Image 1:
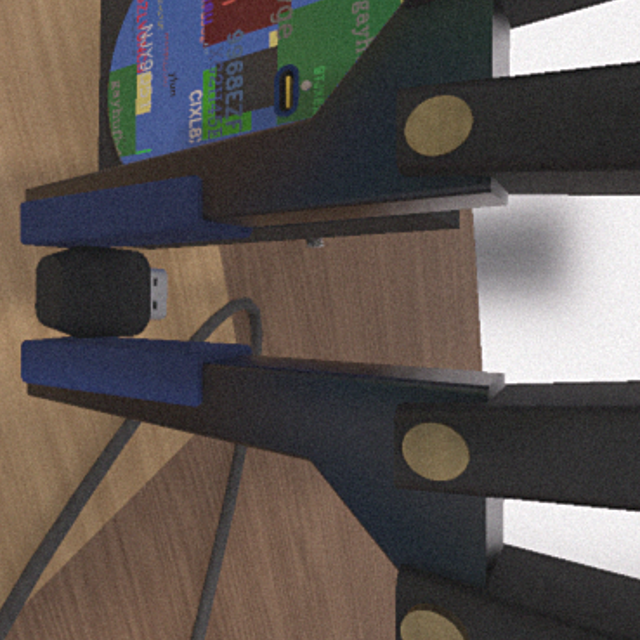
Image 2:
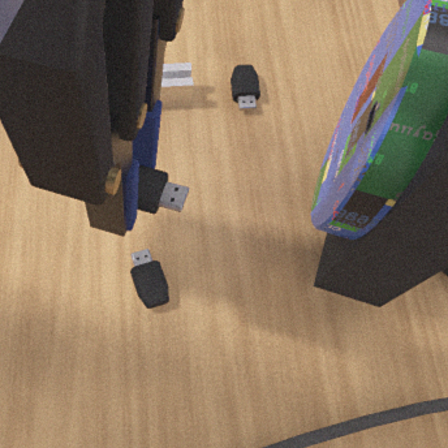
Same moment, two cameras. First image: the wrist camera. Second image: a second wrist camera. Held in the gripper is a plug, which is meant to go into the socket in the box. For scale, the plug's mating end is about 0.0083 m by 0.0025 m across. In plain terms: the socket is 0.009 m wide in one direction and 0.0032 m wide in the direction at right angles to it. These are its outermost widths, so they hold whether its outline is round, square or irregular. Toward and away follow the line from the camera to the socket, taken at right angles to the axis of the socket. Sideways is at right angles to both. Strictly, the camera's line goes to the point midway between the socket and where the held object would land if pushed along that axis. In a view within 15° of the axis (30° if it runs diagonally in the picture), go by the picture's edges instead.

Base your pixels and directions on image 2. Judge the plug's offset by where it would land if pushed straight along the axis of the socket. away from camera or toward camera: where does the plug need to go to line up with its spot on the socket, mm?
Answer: away from camera, 27.6 mm
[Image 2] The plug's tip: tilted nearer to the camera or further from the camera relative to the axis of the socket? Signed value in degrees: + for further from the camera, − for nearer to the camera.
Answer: -2
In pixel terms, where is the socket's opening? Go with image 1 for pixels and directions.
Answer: (286, 90)
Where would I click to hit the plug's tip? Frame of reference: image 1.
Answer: (161, 294)
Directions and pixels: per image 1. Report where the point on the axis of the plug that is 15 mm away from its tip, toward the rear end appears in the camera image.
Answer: (98, 292)
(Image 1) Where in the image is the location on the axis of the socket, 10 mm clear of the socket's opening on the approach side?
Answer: (265, 77)
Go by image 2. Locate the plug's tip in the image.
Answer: (185, 199)
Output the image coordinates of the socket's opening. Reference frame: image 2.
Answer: (371, 117)
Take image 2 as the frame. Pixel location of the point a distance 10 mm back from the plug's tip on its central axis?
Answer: (152, 191)
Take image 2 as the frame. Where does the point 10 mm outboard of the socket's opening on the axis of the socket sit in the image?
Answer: (337, 108)
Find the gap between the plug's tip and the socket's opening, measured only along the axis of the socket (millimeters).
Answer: 43.8
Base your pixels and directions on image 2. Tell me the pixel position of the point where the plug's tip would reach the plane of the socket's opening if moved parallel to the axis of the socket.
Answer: (339, 246)
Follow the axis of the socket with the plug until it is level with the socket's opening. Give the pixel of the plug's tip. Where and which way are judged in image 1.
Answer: (279, 299)
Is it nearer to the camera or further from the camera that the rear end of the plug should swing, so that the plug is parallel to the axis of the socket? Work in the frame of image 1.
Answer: nearer
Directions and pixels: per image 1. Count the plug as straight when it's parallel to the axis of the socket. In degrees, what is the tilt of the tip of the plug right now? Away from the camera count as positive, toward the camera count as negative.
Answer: -2°
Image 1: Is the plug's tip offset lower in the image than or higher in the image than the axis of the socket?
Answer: lower
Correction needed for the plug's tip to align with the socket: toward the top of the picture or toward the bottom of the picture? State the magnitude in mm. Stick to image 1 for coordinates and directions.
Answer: 41.4 mm up
